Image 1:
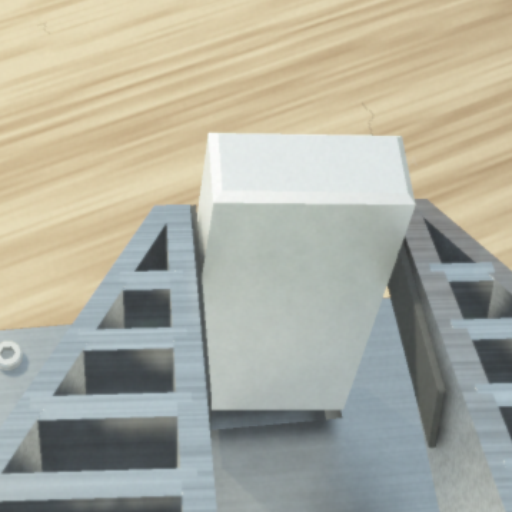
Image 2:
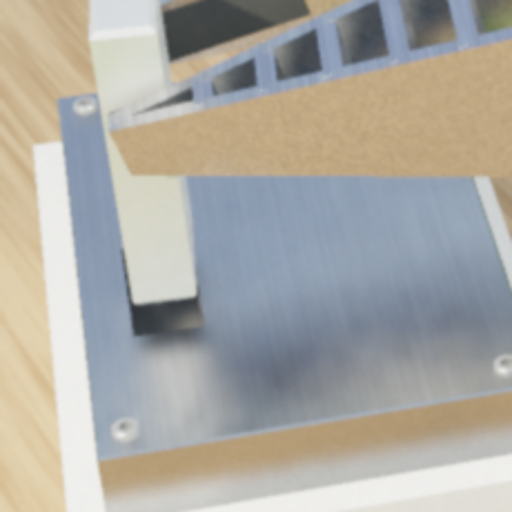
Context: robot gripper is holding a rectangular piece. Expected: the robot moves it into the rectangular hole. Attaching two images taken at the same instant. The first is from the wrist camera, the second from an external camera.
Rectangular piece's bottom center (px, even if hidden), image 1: (259, 381)
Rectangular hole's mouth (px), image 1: (252, 389)
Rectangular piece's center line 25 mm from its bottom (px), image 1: (280, 294)
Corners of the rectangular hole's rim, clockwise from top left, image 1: (165, 360), (328, 346), (342, 418), (173, 433)
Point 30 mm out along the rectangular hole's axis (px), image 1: (264, 287)
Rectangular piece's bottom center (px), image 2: (164, 265)
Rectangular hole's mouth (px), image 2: (162, 286)
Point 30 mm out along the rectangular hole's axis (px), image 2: (142, 150)
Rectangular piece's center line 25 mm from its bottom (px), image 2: (145, 147)
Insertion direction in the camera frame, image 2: [-0.02, 0.82, 0.58]
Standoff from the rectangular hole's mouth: 4.2 mm
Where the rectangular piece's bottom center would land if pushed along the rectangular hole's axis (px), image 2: (167, 283)
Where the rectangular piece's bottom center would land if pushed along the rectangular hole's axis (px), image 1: (257, 393)
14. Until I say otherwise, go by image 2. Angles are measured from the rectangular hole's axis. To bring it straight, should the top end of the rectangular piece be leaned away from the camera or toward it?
Lean it 4 degrees toward the camera.
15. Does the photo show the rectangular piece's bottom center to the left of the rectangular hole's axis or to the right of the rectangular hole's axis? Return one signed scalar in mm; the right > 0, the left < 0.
0.9
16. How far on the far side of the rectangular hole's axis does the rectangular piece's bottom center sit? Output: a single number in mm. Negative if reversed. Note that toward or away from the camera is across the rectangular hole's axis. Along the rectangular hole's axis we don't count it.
0.7
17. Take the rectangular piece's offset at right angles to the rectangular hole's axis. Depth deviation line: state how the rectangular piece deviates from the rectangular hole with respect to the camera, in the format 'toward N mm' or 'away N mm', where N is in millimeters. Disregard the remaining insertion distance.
away 0.7 mm
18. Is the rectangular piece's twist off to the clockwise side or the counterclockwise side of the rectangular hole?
clockwise
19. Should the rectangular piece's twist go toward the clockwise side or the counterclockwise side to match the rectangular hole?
counterclockwise
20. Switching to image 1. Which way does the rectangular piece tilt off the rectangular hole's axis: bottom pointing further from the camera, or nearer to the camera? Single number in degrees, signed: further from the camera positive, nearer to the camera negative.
-1
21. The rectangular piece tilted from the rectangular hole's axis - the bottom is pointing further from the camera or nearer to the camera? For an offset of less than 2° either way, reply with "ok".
ok
